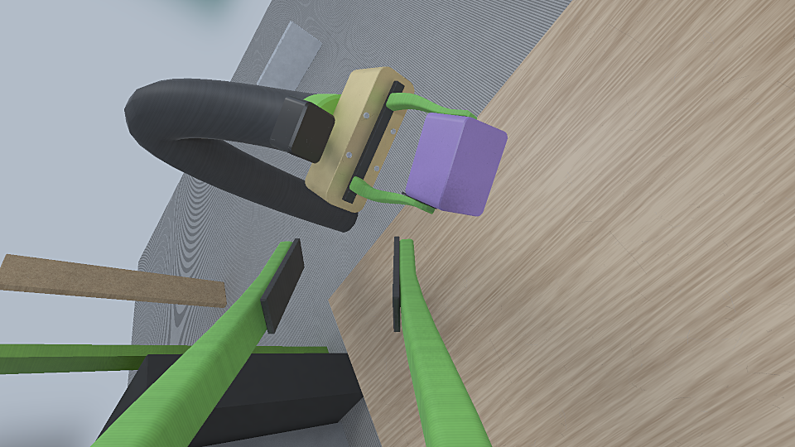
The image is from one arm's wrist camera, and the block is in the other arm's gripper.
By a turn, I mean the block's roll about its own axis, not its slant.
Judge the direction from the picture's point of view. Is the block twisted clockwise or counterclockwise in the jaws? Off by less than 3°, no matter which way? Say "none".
counterclockwise
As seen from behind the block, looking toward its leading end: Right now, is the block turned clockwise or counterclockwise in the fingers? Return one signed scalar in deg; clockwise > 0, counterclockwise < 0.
11
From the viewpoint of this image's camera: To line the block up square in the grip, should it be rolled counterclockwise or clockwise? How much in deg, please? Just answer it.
clockwise, 11°
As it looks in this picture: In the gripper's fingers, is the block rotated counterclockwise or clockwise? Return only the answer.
counterclockwise
